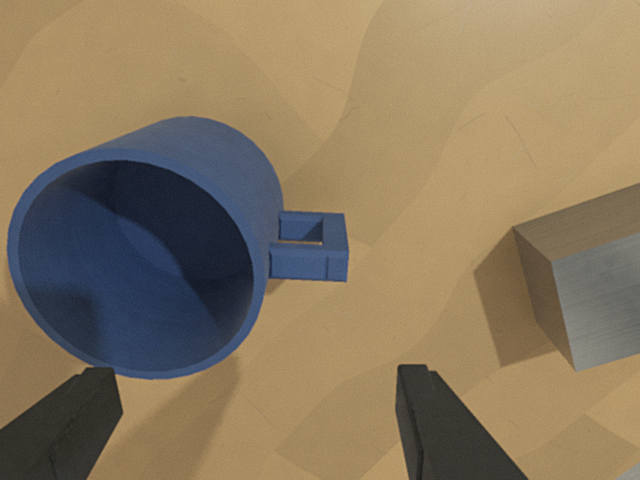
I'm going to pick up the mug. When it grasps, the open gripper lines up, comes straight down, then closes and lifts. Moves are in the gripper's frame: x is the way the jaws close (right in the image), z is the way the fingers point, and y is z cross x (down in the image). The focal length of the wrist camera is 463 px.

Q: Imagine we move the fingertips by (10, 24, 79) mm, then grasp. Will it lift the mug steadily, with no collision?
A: No.
